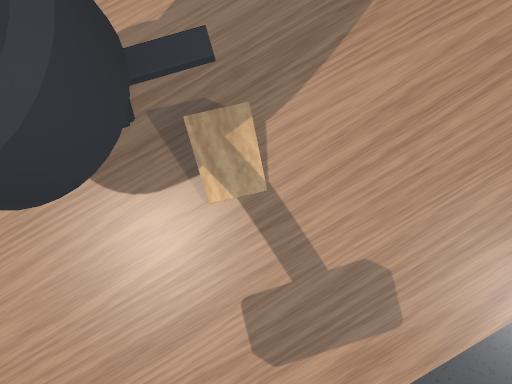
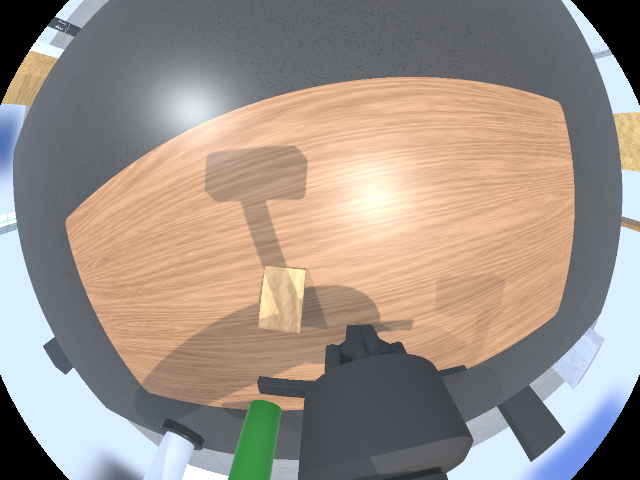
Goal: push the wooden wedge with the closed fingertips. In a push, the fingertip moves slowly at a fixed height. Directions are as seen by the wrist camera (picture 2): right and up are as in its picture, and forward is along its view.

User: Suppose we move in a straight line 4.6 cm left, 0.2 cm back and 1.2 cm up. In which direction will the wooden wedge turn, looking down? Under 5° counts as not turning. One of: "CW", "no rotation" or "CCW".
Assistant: CW
